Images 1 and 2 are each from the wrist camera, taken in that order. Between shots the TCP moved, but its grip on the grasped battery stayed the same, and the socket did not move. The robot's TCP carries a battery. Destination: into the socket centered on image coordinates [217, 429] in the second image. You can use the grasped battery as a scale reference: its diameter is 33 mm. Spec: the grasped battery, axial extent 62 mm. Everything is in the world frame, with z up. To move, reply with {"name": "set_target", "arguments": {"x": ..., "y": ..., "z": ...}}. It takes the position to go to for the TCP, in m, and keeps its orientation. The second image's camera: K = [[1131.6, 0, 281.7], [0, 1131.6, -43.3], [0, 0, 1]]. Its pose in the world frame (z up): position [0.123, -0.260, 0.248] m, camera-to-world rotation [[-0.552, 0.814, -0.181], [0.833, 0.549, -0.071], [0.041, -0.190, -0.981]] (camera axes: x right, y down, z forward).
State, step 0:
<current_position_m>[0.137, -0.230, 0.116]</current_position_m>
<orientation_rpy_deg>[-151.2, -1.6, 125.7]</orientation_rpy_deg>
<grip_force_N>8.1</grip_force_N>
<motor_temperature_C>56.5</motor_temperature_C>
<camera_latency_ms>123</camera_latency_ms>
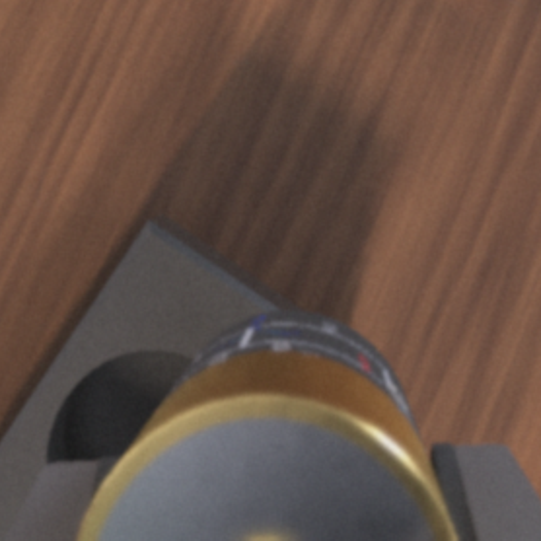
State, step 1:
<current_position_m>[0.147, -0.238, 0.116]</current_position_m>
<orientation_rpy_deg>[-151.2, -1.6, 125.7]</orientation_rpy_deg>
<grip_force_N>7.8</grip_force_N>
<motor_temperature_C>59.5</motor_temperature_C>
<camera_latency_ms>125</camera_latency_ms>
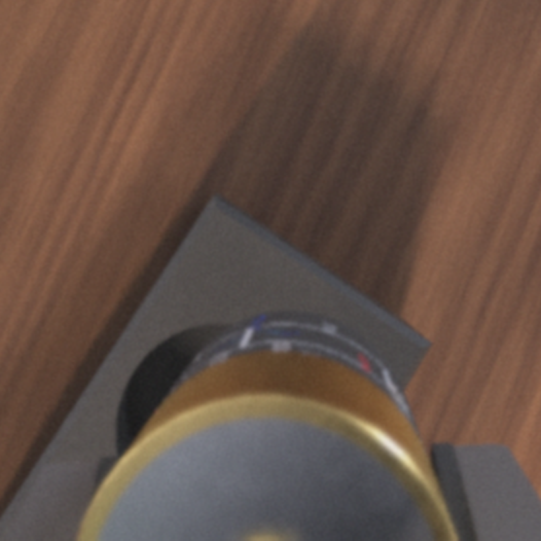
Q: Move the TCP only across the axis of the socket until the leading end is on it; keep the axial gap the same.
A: {"name": "set_target", "arguments": {"x": 0.160, "y": -0.242, "z": 0.116}}

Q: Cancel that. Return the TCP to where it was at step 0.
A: {"name": "set_target", "arguments": {"x": 0.137, "y": -0.230, "z": 0.116}}
